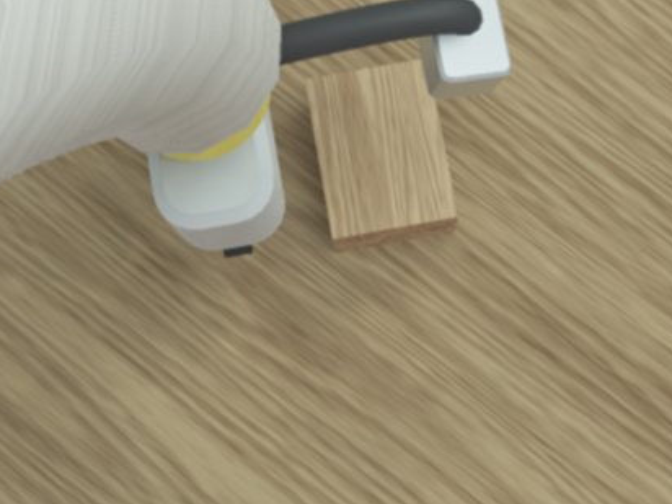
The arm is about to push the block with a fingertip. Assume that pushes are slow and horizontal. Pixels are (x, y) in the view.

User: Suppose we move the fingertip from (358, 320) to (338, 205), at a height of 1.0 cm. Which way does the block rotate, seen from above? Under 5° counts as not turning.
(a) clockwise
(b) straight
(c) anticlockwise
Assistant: a

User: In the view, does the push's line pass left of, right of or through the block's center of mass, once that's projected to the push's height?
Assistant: Left of it

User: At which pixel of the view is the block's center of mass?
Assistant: (381, 157)

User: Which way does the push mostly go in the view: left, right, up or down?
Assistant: up
